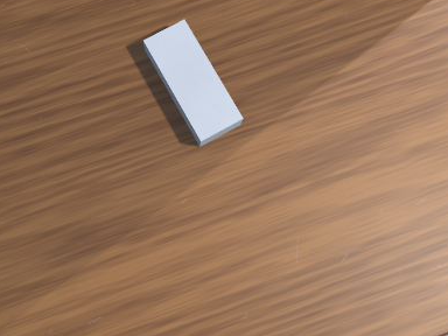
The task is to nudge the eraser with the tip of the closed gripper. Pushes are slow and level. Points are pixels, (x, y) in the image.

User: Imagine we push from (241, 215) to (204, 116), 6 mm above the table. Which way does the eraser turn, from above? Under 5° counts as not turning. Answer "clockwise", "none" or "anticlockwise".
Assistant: none
